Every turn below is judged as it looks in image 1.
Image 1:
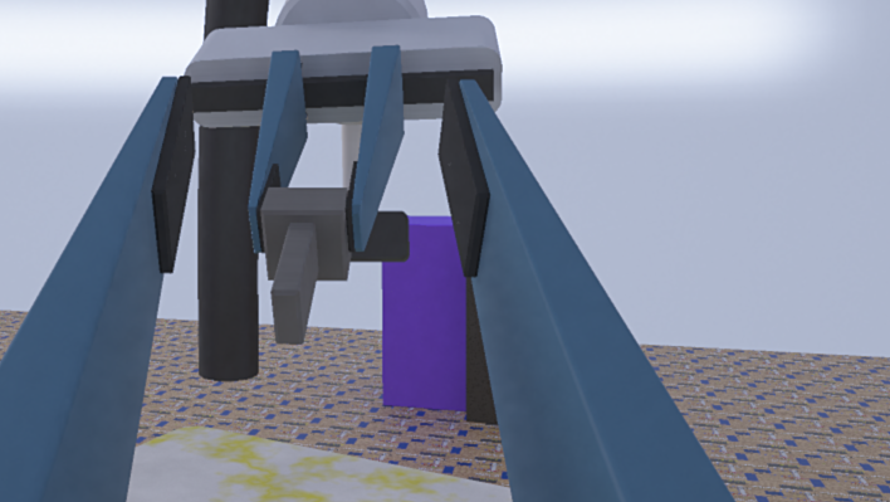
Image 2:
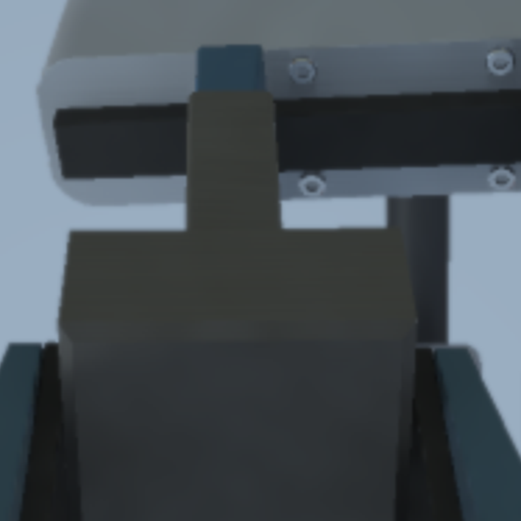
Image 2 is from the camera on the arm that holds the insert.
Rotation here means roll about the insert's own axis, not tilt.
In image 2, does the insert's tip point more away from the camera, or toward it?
away
